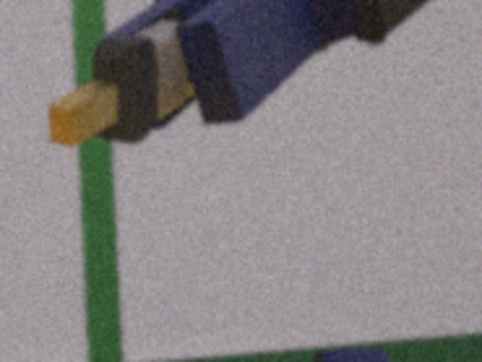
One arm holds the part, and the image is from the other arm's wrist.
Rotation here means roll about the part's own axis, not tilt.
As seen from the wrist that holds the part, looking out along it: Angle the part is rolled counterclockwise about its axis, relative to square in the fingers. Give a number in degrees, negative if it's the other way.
15
